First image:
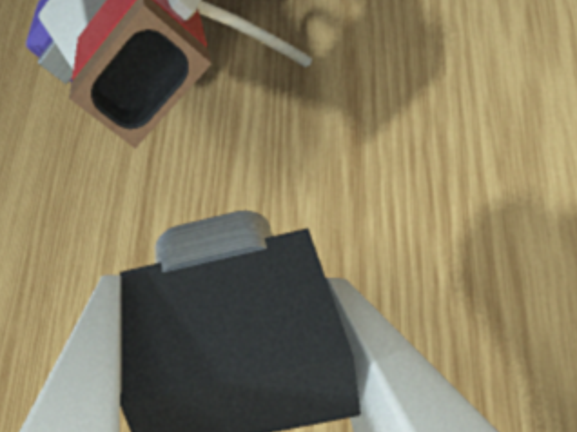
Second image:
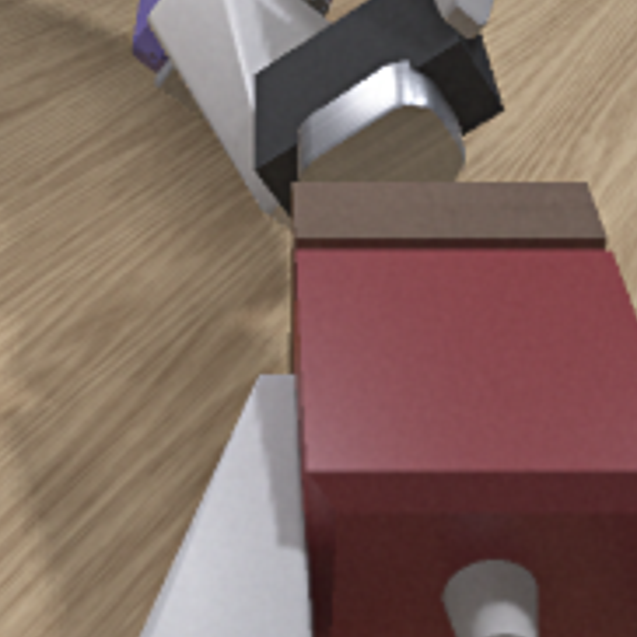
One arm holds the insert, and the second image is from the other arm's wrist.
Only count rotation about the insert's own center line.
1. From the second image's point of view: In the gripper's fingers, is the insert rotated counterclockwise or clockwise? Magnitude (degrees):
Clockwise, 16.7 degrees
